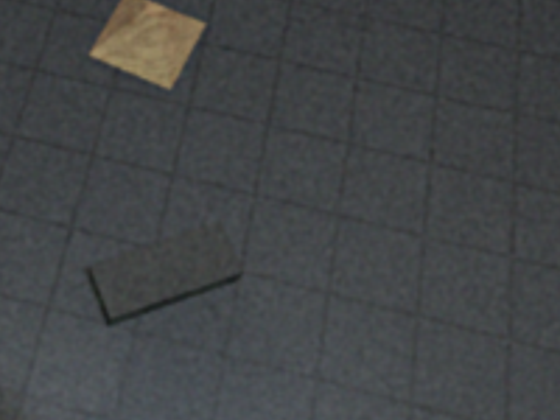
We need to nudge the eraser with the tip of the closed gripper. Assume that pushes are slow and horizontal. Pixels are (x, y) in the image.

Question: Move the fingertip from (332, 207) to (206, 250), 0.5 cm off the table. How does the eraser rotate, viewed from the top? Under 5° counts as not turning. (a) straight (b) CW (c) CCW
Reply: a
